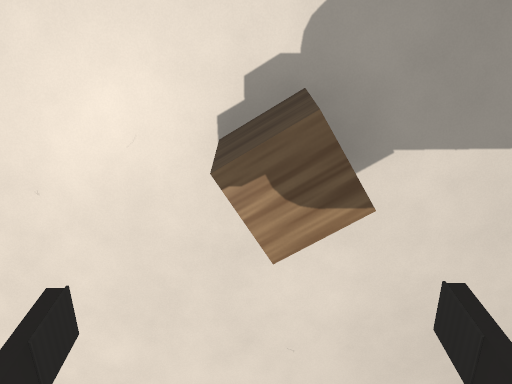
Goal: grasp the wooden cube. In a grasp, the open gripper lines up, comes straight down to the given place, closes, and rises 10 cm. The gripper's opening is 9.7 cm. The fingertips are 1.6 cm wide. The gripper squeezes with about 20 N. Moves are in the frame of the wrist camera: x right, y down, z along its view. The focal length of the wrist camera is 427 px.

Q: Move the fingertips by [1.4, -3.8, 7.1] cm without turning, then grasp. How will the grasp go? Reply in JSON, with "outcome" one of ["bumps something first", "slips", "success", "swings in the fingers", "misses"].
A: {"outcome": "success"}
